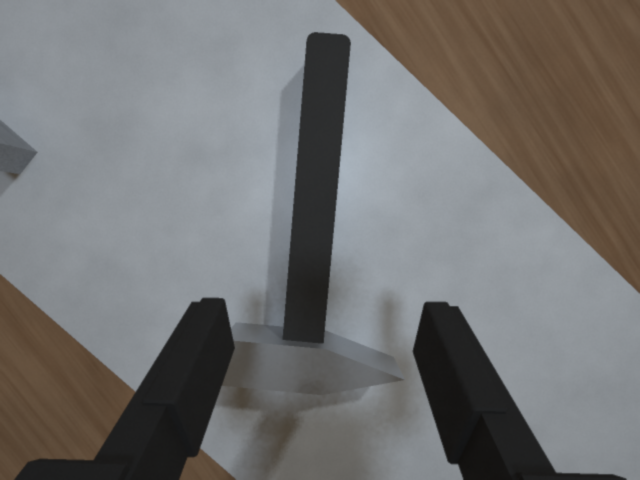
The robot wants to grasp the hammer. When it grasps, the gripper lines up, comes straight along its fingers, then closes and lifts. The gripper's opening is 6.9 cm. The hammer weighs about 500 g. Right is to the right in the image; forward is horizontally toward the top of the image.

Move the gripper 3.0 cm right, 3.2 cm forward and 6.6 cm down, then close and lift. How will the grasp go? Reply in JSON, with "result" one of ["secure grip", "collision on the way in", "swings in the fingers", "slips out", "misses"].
{"result": "collision on the way in"}

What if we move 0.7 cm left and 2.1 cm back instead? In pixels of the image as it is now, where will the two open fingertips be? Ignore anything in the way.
(212, 378) and (396, 382)

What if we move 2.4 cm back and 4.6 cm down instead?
(260, 335) and (388, 338)

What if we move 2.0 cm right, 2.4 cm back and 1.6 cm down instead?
(290, 363) and (450, 367)

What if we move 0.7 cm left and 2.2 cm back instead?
(213, 380) and (396, 384)
